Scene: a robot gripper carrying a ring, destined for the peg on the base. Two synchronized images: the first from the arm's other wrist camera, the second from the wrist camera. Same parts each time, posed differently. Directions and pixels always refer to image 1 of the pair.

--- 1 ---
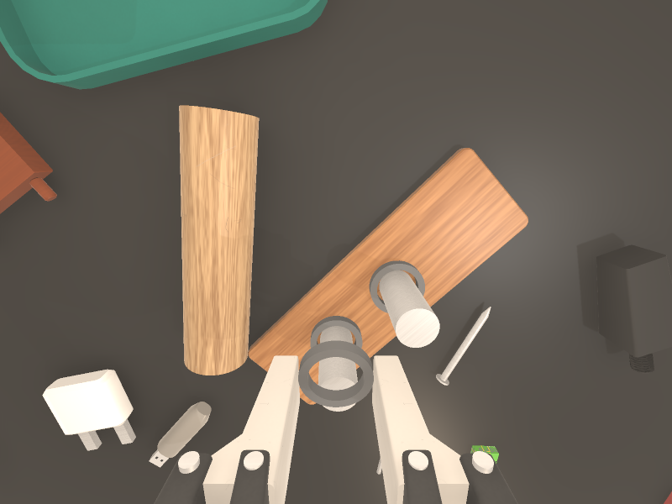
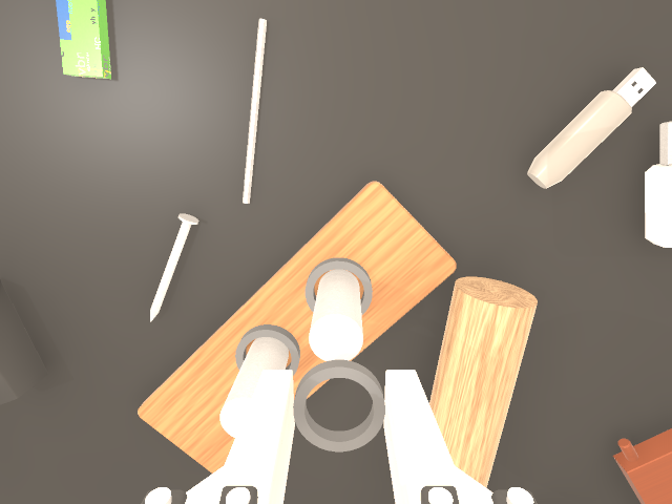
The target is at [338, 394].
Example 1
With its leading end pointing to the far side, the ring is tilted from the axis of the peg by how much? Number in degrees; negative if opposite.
-6
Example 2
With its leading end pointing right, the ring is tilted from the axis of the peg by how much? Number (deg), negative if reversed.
1
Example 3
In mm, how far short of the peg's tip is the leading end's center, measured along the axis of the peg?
7.0 mm

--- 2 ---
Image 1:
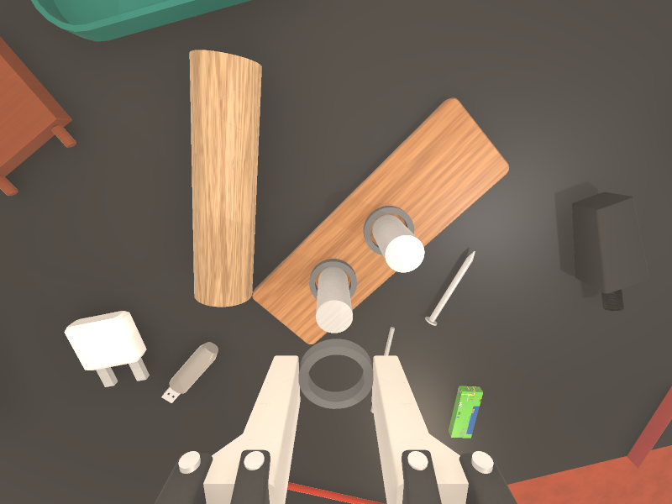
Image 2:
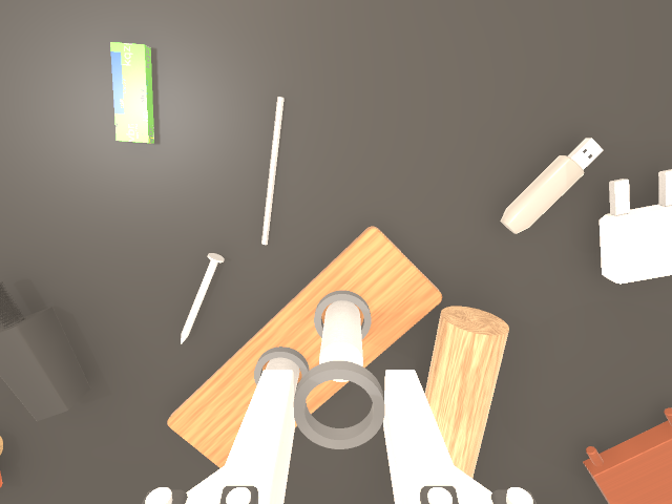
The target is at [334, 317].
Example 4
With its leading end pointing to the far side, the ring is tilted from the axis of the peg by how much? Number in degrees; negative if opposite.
0
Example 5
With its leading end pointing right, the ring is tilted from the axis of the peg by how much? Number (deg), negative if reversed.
0
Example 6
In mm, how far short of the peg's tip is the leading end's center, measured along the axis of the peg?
31.0 mm

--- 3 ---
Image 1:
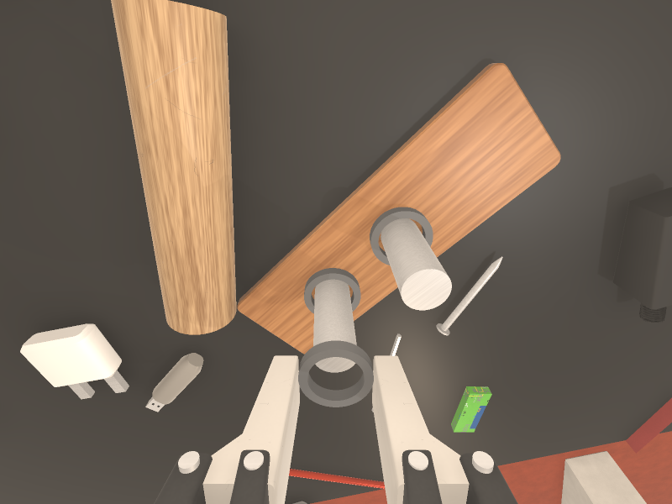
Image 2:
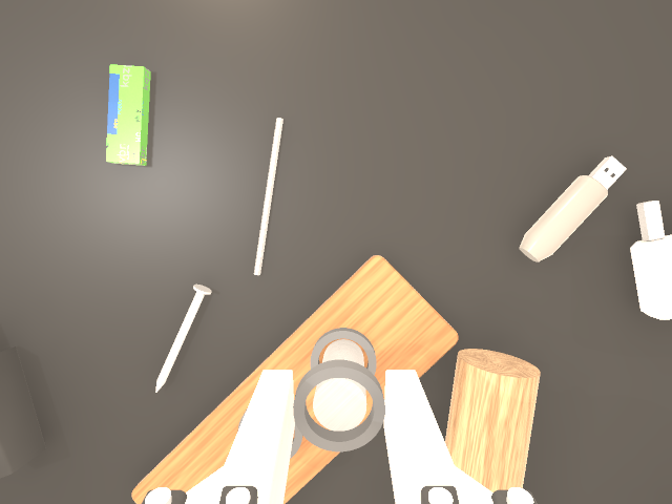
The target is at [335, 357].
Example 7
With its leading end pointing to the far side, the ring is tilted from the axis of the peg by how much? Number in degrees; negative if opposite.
6
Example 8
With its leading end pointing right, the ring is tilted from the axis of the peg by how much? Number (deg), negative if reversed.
2
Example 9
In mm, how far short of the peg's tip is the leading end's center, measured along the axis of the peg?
3.3 mm

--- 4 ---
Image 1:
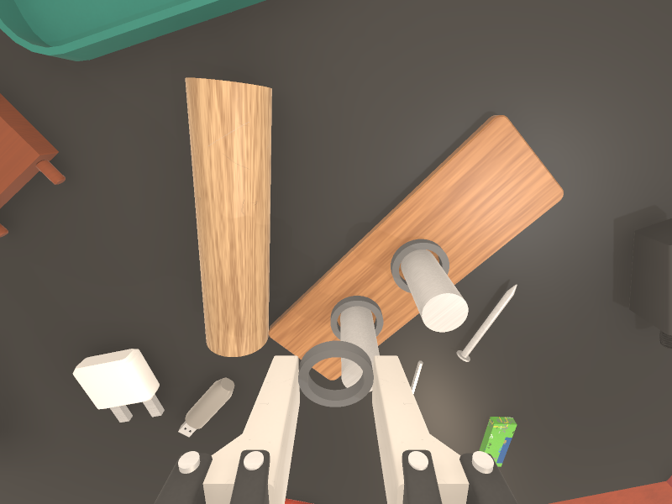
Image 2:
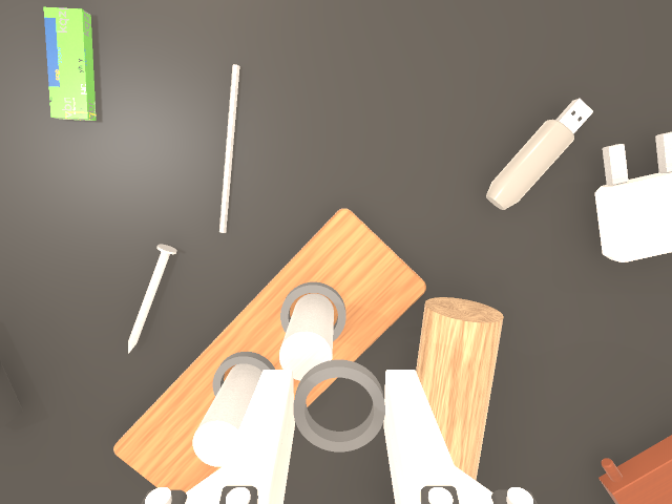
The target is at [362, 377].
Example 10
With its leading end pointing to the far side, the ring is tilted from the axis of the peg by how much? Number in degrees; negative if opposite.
0
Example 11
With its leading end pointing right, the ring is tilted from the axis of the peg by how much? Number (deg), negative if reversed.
-1
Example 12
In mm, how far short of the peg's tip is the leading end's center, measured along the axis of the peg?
7.5 mm

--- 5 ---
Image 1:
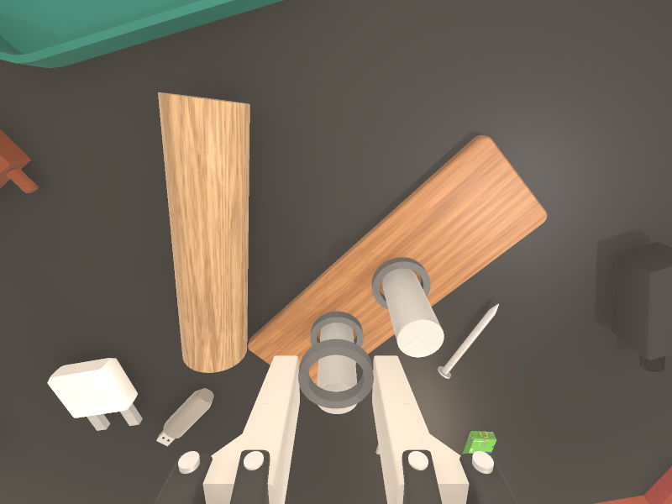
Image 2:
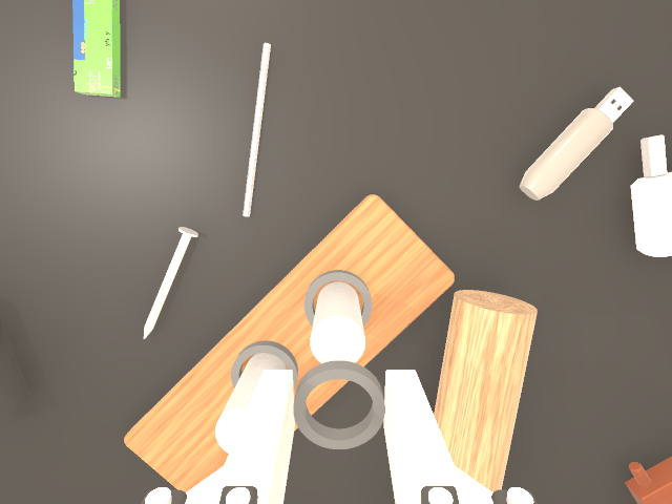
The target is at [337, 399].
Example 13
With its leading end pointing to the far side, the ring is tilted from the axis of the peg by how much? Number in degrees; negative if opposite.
5
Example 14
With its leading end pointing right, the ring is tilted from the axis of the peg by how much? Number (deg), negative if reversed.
0
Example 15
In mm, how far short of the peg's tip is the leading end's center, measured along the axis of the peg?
2.2 mm

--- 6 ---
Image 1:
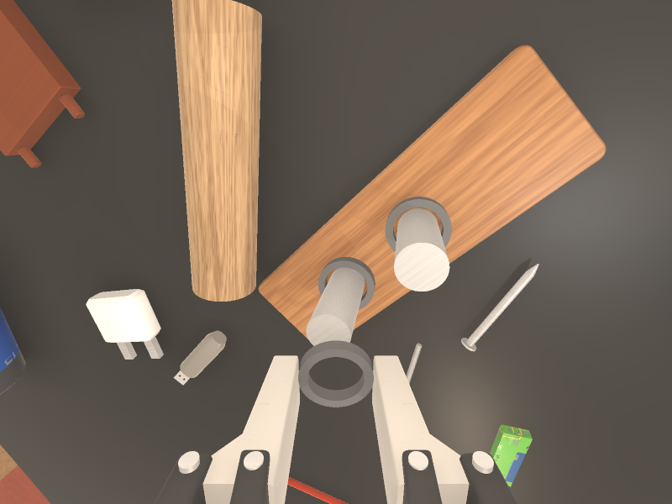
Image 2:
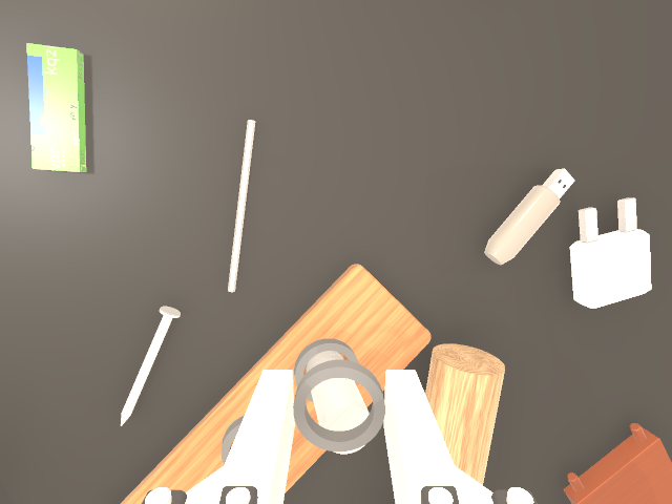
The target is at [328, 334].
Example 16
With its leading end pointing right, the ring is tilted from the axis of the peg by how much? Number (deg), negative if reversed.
-11
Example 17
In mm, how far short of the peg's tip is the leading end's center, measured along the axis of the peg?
3.5 mm
